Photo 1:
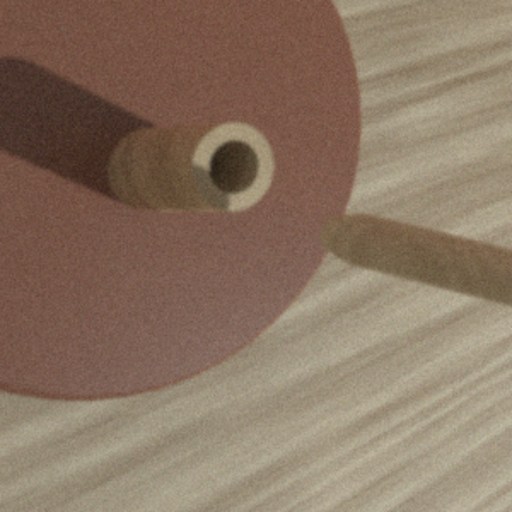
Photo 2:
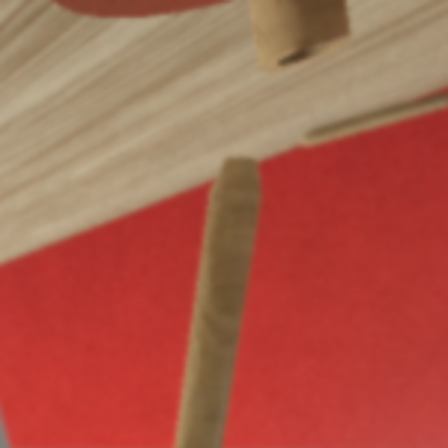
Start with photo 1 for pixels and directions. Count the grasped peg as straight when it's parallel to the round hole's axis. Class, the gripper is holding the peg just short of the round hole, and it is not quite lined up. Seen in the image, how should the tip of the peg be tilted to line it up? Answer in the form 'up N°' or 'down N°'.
down 12°

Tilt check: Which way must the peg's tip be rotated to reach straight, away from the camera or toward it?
The tip must be rotated 16° away from the camera.

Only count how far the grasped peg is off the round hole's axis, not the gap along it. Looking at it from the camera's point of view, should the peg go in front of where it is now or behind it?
front

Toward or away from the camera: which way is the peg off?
Away from the camera

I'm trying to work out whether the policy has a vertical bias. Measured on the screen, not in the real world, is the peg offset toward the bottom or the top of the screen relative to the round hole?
Bottom

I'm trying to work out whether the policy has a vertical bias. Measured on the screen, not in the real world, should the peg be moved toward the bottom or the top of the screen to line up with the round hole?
Top

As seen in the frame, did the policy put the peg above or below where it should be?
Below
